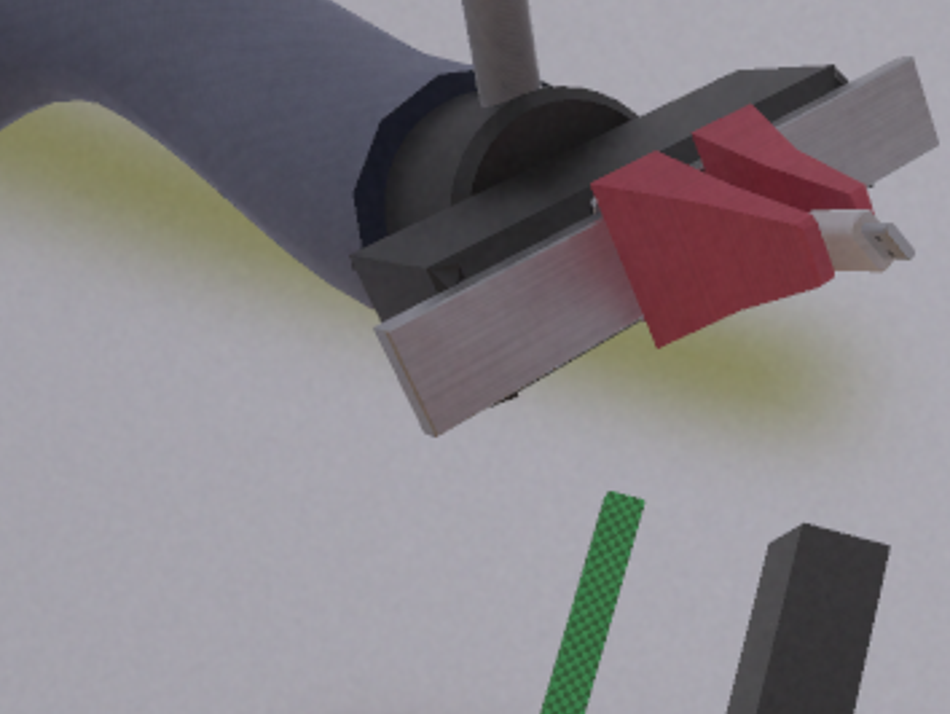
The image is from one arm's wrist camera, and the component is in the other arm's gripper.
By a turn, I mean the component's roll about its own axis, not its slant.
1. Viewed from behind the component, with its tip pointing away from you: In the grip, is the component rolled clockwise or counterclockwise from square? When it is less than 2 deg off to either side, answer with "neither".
Clockwise
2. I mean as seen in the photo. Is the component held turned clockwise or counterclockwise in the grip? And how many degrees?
Counterclockwise, 21 deg
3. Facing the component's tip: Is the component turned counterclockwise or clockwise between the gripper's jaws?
Counterclockwise
